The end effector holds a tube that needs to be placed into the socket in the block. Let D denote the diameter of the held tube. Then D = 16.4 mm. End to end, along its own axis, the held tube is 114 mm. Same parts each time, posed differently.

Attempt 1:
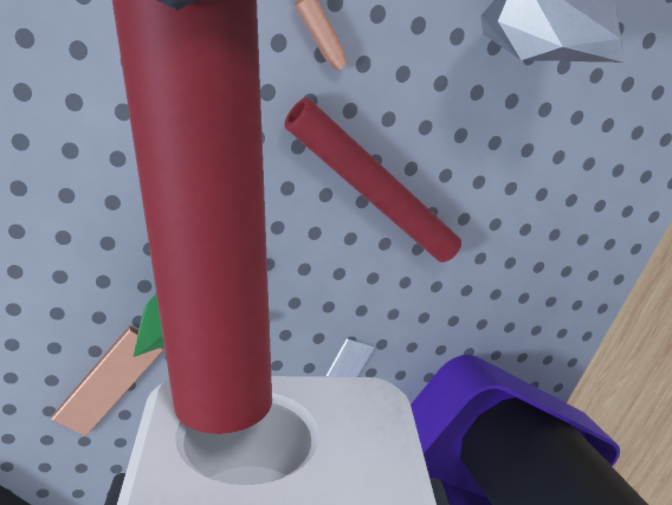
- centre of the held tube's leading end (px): (223, 401)
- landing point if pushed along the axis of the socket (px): (223, 409)

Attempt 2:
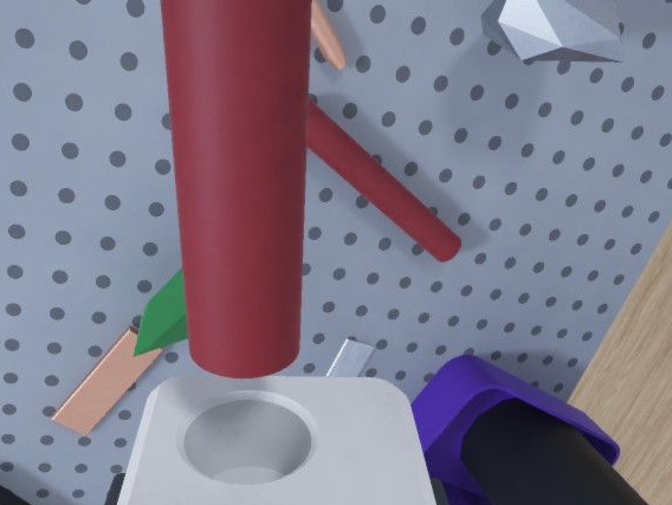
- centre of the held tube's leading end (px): (244, 346)
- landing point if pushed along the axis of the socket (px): (246, 426)

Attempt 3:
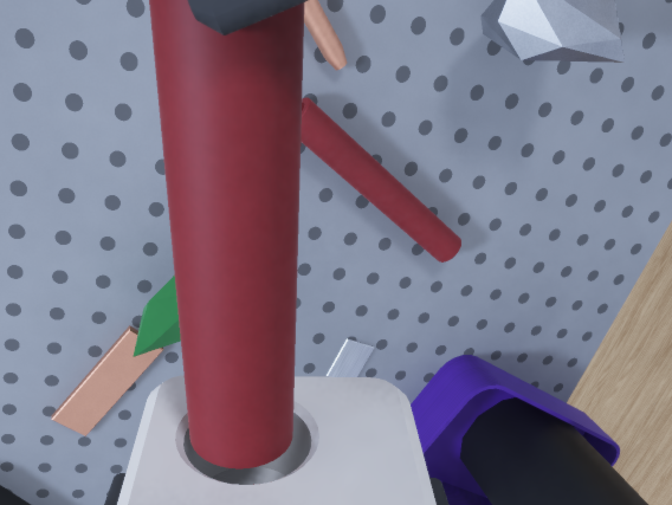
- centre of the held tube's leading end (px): (241, 432)
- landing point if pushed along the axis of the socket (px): (241, 433)

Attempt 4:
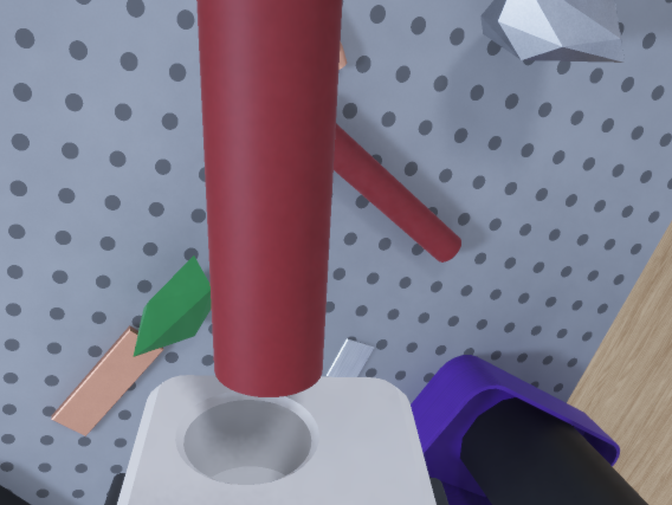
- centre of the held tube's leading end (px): (268, 367)
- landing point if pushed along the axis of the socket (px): (268, 426)

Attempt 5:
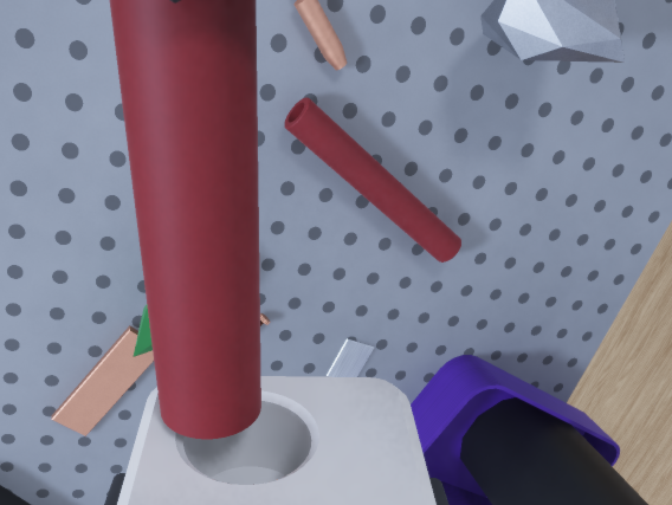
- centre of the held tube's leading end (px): (211, 406)
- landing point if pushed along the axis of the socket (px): (211, 416)

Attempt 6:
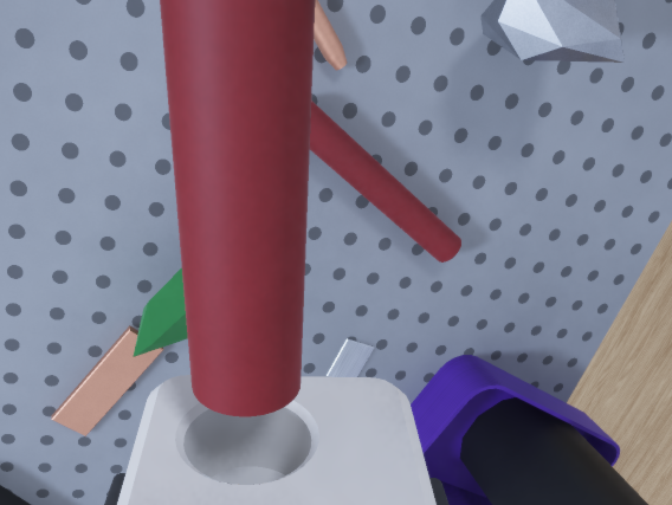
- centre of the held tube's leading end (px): (246, 382)
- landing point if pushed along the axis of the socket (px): (247, 433)
